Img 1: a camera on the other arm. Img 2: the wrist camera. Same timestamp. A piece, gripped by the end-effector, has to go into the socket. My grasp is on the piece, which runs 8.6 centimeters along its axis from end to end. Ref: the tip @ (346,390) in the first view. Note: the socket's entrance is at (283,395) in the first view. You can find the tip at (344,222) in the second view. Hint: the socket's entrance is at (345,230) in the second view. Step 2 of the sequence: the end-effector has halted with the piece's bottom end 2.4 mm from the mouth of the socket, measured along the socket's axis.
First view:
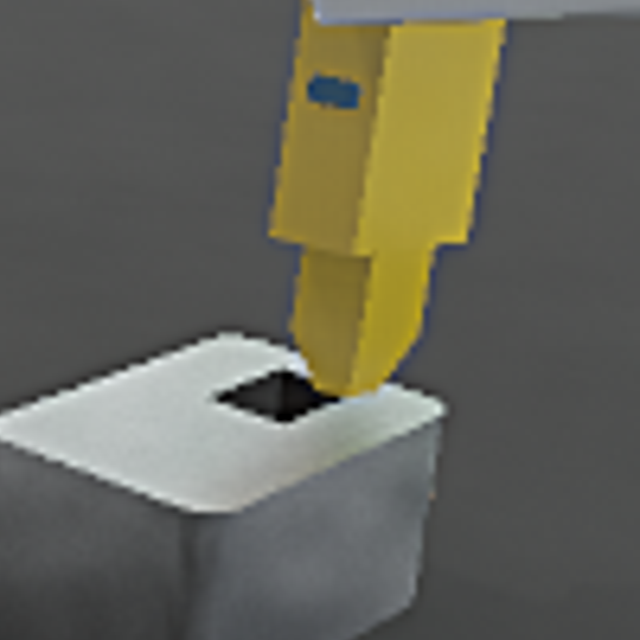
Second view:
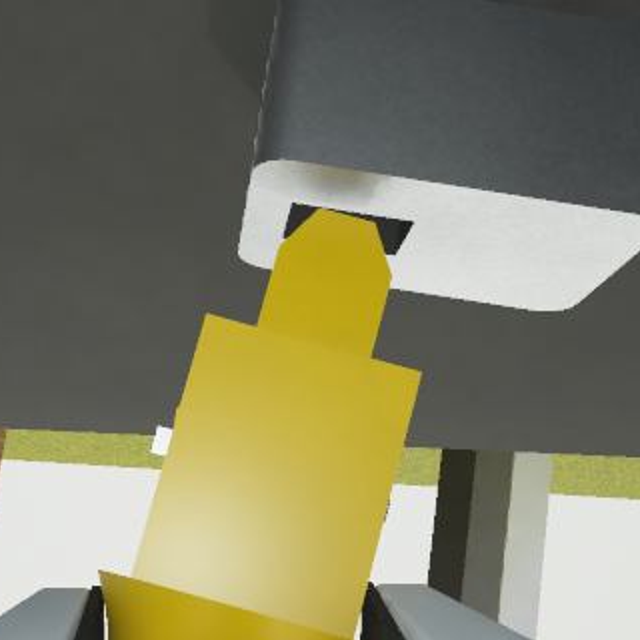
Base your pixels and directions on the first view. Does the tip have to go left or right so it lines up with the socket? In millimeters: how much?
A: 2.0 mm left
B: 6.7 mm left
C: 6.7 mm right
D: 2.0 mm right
B
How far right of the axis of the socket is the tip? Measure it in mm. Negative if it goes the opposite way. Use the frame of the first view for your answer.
6.7
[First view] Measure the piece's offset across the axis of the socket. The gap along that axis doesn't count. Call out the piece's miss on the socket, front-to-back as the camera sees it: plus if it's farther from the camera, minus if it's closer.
-2.6 mm
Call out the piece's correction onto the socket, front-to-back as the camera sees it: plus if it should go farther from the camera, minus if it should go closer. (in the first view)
+2.6 mm
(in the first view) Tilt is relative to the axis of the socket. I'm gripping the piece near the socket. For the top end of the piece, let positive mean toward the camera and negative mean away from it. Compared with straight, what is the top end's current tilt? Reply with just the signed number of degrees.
-7.3
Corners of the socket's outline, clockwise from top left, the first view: (205,397), (282,367), (358,393), (283,425)
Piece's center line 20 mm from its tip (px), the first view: (376,204)
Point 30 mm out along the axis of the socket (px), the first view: (318,122)
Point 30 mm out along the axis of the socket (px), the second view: (314,465)
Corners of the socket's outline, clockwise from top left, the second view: (291,202), (415,221), (395,255), (282,237)
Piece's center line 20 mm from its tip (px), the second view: (300,384)
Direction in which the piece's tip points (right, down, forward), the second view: [0.27, -0.95, 0.12]
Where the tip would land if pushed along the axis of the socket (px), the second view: (347,202)
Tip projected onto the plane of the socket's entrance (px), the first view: (343,411)
